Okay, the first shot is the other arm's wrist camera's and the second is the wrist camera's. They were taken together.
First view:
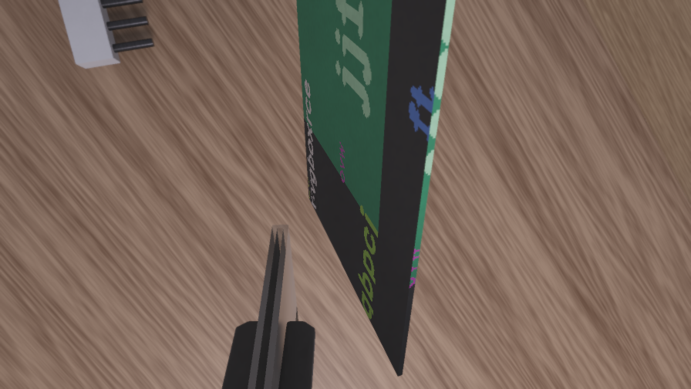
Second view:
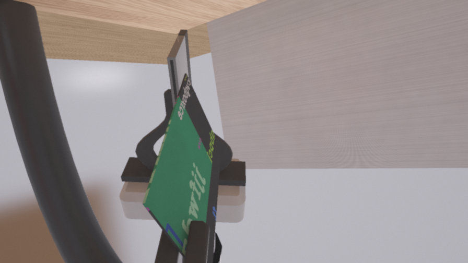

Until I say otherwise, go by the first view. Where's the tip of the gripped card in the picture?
[346, 269]
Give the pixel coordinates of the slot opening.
[270, 305]
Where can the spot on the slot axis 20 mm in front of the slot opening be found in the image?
[260, 244]
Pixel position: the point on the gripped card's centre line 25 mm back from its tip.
[346, 176]
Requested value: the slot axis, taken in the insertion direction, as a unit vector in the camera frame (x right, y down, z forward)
[0.00, 0.79, 0.61]
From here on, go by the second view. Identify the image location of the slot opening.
[176, 103]
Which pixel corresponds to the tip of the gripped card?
[204, 114]
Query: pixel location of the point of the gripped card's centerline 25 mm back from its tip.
[200, 141]
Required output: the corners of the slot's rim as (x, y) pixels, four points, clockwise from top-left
[170, 61], [173, 61], [182, 138], [179, 138]
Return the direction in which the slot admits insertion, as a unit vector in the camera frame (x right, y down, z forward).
[0.01, -0.60, 0.80]
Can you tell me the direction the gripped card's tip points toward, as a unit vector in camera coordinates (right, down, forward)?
[0.01, -0.60, 0.80]
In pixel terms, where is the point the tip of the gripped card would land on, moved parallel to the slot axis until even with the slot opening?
[206, 103]
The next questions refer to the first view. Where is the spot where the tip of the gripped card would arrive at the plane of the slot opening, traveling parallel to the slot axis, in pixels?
[346, 304]
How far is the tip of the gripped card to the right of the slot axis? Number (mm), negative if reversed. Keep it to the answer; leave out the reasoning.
17.8
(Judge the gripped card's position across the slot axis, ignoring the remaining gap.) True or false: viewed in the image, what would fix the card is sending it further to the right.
False
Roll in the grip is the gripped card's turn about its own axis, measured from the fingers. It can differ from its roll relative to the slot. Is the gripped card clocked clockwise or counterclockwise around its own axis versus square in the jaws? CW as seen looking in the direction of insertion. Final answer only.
counterclockwise
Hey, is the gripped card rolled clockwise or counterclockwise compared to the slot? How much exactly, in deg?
18.6° counterclockwise
